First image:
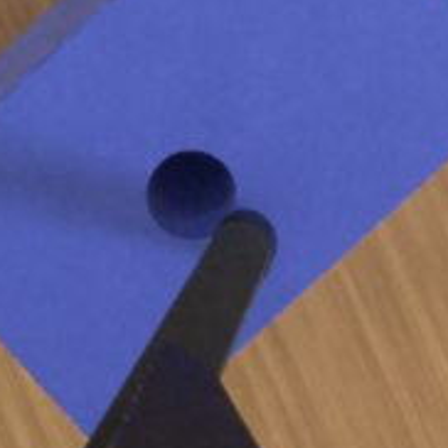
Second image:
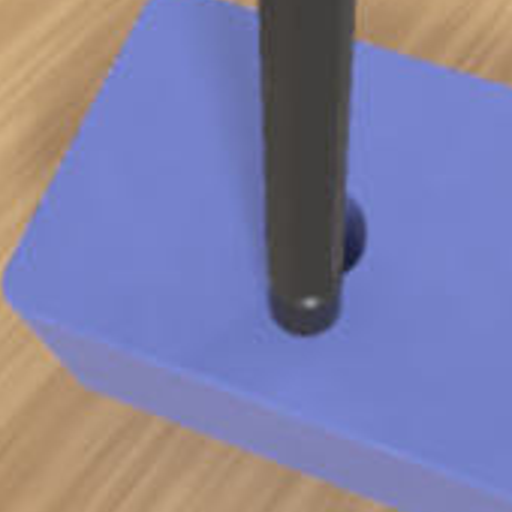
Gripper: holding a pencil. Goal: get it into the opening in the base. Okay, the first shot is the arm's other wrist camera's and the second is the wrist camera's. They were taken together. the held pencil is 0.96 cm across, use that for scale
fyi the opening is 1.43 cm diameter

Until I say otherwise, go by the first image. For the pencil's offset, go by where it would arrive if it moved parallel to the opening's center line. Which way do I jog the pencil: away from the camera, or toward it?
toward
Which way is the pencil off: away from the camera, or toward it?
away
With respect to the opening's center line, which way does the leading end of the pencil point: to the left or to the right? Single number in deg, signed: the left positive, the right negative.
-13
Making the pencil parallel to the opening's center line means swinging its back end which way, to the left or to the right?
Right
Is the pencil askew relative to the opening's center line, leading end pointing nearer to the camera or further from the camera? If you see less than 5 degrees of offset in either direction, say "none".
Further
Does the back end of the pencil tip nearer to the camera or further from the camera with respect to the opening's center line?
Nearer
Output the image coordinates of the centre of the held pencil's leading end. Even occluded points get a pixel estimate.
(247, 239)
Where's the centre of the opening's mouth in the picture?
(191, 195)
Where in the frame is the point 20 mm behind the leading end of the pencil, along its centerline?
(225, 283)
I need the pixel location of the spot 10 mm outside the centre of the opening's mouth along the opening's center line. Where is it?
(193, 222)
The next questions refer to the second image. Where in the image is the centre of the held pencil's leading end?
(305, 307)
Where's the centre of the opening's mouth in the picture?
(316, 232)
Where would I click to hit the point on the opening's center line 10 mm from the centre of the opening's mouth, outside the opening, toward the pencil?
(316, 205)
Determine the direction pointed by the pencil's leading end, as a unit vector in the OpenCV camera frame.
[-0.01, 0.74, 0.67]
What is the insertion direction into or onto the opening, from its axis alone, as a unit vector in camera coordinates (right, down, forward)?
[0.00, 0.54, 0.84]
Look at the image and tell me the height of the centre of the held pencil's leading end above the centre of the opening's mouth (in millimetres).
1
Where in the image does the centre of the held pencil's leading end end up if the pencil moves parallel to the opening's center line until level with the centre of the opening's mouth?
(305, 310)
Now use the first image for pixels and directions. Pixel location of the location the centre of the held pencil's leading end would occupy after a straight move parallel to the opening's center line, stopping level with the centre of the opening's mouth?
(247, 235)
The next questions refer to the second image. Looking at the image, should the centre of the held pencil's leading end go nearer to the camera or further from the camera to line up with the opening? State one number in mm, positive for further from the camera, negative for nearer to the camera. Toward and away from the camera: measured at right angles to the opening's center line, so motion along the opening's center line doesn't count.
11
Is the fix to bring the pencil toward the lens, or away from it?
Away from the lens, 11 mm.
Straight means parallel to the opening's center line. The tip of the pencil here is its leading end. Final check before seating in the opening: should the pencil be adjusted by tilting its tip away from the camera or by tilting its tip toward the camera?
It should be adjusted by tilting its tip 16° away from the camera.
